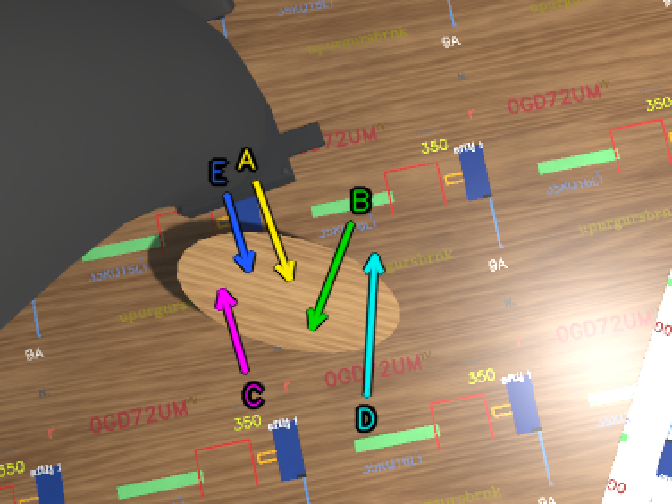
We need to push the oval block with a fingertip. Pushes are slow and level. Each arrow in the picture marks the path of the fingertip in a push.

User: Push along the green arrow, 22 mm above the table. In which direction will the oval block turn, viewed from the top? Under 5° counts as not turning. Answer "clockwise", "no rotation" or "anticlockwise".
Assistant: clockwise
